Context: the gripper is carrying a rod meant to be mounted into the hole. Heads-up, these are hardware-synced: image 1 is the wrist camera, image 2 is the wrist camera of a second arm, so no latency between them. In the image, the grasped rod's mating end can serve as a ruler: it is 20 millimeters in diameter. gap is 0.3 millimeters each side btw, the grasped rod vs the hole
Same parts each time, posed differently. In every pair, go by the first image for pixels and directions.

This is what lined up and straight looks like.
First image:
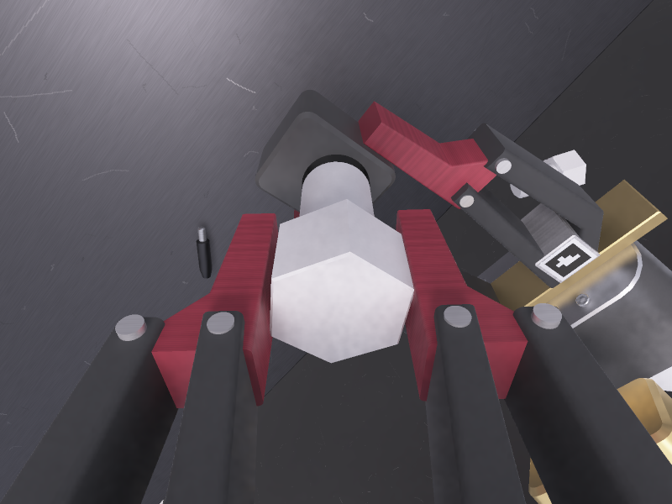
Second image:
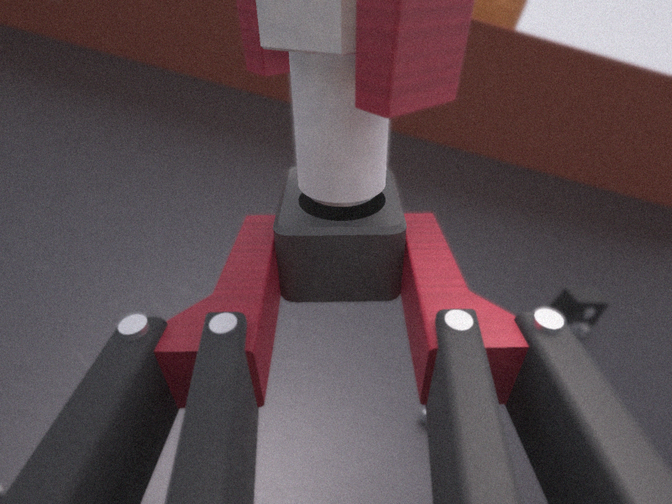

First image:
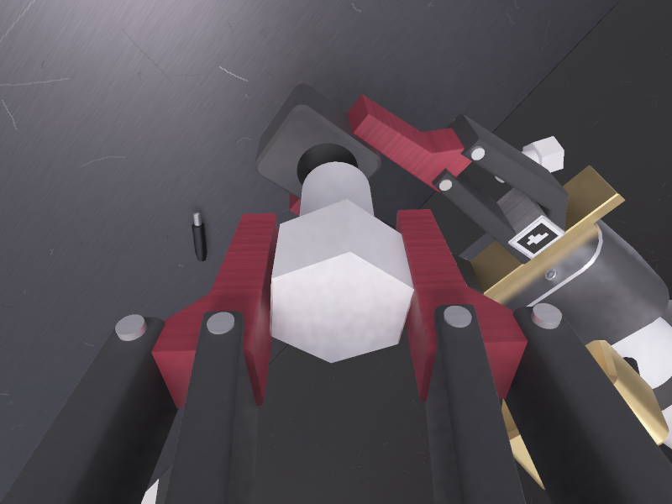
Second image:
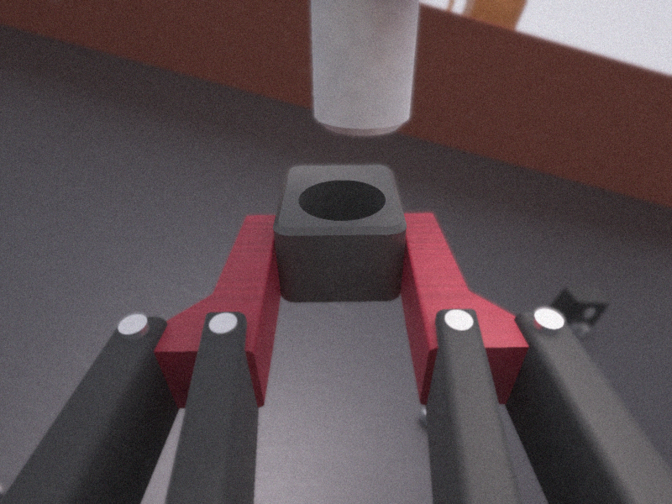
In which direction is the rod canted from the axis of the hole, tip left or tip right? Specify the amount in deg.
right, 1°

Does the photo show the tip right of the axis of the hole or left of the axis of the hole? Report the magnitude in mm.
right, 2 mm
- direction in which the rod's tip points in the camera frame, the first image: [-0.02, -0.62, 0.79]
